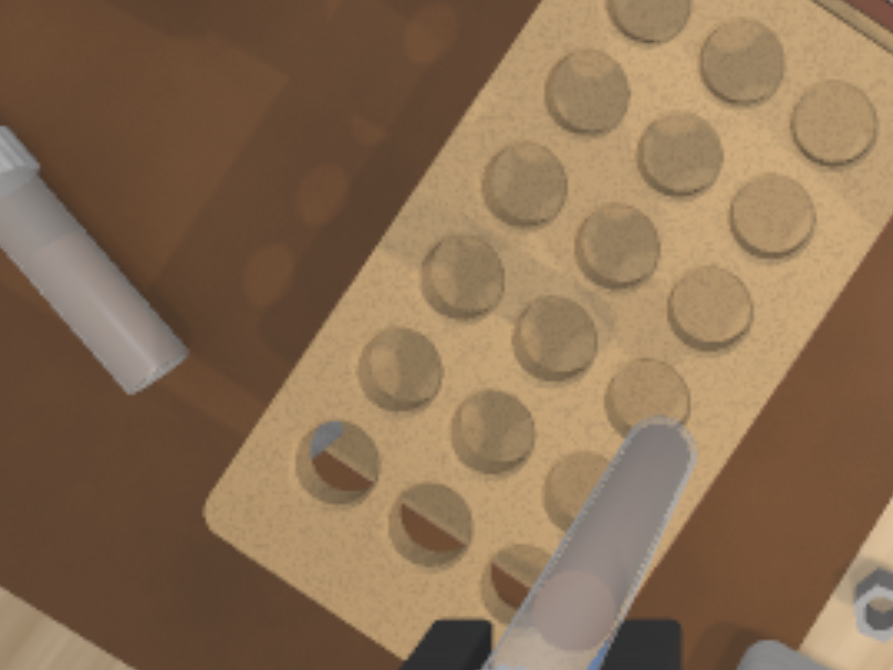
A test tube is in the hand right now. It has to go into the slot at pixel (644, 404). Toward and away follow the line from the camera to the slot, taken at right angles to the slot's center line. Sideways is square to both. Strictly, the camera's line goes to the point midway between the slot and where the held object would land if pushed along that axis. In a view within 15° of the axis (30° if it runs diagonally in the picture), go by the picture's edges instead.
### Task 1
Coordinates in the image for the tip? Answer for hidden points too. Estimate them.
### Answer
(661, 449)
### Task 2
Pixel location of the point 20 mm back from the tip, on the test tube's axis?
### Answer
(625, 517)
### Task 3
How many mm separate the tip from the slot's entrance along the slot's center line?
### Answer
22.6 mm
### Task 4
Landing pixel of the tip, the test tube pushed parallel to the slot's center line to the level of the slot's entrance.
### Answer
(694, 390)
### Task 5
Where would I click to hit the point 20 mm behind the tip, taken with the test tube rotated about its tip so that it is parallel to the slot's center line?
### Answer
(624, 517)
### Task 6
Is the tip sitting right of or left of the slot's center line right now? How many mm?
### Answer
right, 7.4 mm
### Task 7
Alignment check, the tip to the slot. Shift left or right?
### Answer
left
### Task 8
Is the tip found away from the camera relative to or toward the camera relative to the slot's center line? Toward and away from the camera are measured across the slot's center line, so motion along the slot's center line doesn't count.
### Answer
toward
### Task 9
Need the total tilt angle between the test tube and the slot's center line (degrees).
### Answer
0°
